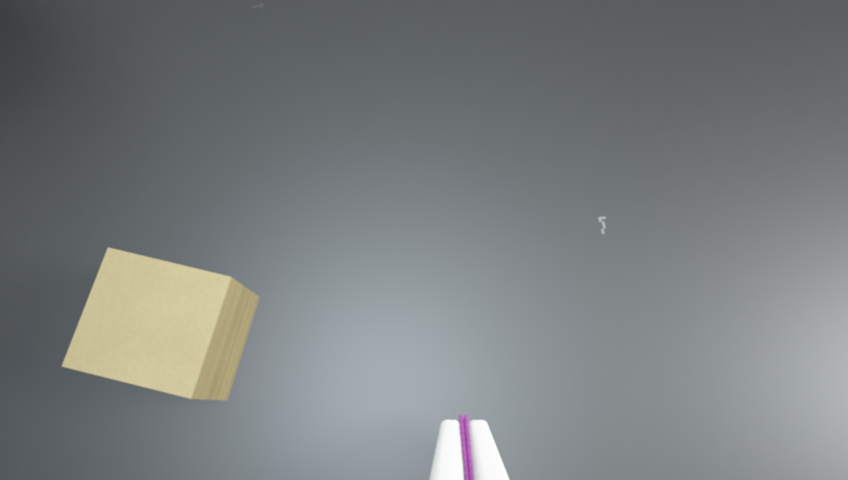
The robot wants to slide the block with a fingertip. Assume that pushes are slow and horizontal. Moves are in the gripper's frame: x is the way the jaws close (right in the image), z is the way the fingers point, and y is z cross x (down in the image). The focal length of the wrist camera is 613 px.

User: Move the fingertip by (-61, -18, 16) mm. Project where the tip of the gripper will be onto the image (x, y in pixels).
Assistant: (195, 335)

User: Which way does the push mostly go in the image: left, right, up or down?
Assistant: left

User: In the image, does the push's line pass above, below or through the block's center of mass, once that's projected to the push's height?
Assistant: Through it

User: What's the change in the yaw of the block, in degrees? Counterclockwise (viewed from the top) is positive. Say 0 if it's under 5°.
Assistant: 0
